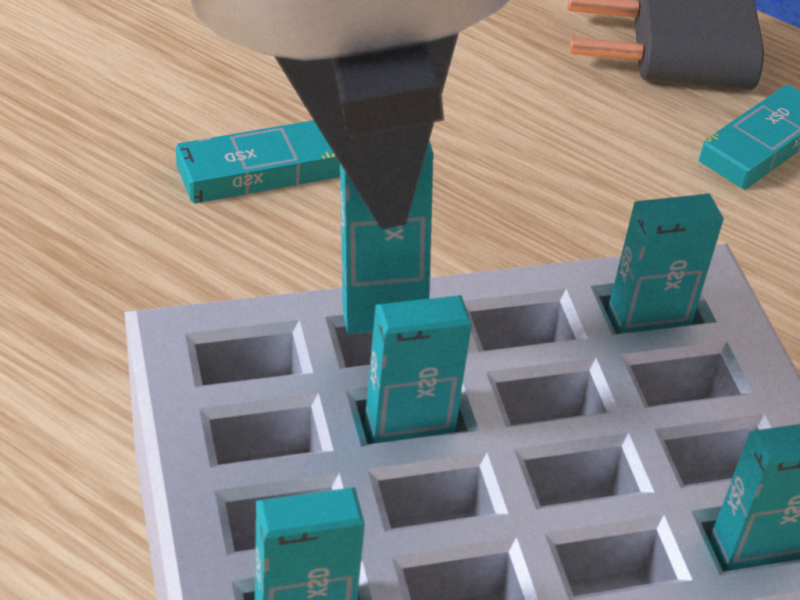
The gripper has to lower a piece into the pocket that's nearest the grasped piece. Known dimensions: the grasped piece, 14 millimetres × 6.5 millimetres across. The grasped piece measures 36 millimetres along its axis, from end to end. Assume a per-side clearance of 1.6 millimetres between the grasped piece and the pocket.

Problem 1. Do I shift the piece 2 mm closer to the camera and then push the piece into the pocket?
Not yet. That move goes the wrong way. Tilt the piece's top 4° right and 7° closer to the camera, pivoting on its tip. Twist it 5° counterclockwise, as seen from its top. Shift the piece 2 mm farther from the camera. Then push it straight in.

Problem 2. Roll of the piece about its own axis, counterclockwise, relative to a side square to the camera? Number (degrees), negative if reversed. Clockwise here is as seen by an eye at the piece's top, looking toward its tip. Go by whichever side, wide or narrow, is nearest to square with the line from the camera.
9
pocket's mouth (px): [388, 335]
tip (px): [385, 321]
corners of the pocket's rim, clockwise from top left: [334, 321], [429, 310], [442, 350], [346, 362]
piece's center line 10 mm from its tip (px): [385, 274]
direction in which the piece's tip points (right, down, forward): [-0.01, 0.79, 0.61]
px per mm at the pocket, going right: 5.7
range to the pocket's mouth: 26.8 cm
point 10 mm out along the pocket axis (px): [392, 295]
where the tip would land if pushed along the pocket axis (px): [383, 342]
